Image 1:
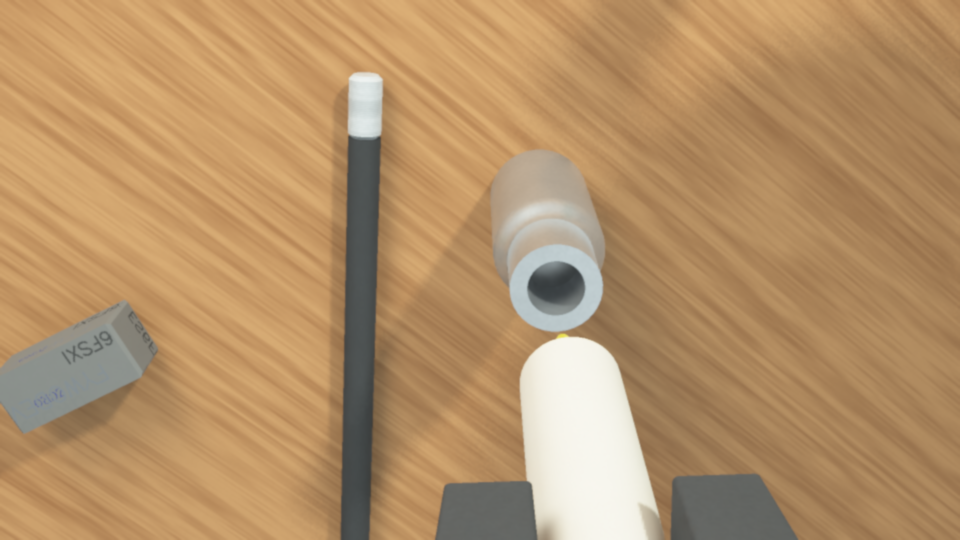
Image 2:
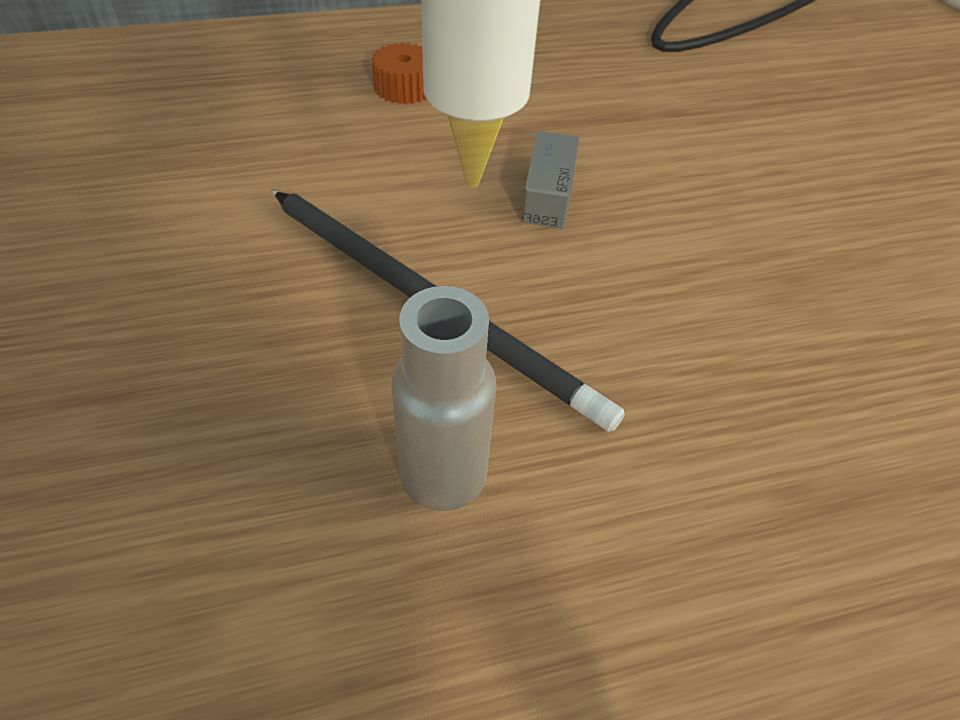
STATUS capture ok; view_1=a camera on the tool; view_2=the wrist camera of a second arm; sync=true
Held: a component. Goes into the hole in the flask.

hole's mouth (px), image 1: [556, 288]
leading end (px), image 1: [562, 339]
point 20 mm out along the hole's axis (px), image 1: [564, 329]
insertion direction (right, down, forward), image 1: [0.00, -0.34, 0.94]
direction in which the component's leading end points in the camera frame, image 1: [0.00, -0.34, 0.94]
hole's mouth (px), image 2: [444, 318]
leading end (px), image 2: [472, 183]
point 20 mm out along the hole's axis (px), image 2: [444, 243]
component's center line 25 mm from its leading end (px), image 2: [479, 27]
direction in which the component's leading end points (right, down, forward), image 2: [-0.05, 0.62, 0.79]
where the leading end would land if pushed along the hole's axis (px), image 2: [466, 324]
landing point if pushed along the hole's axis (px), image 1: [549, 267]
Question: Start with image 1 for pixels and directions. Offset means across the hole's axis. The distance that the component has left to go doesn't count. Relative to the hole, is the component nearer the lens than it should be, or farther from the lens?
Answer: Nearer
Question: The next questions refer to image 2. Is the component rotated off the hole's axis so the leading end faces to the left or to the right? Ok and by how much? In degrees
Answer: 0 deg
